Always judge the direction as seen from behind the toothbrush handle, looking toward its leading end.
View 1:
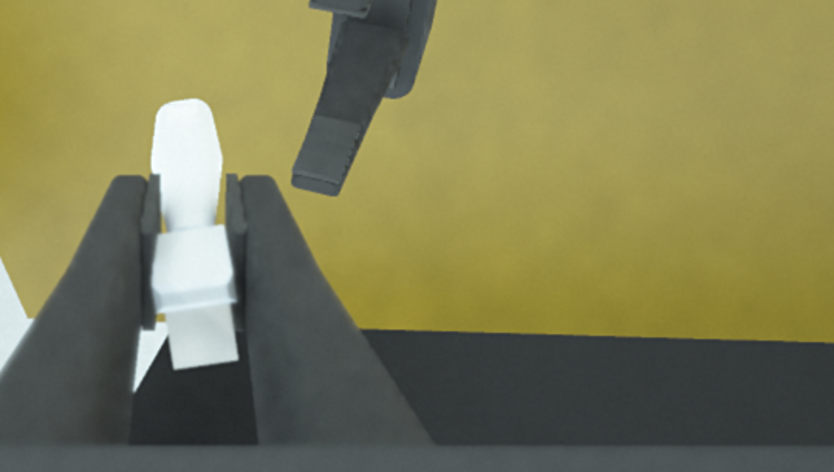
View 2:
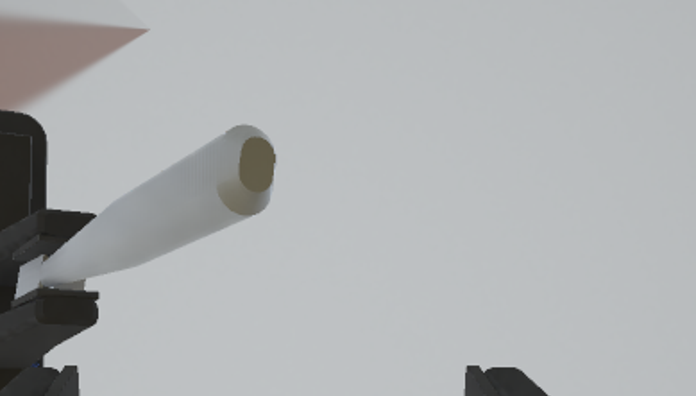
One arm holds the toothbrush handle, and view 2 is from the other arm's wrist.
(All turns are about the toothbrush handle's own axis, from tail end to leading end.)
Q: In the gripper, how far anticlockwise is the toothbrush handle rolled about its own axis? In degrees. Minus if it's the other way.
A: 9

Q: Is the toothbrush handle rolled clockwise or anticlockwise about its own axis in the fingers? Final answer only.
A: Anticlockwise
